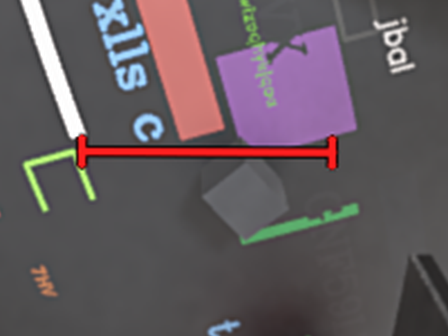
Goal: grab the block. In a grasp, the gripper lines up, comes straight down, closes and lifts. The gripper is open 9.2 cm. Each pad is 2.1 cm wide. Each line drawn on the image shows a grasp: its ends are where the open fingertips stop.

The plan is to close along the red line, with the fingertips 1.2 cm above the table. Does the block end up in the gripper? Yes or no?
No
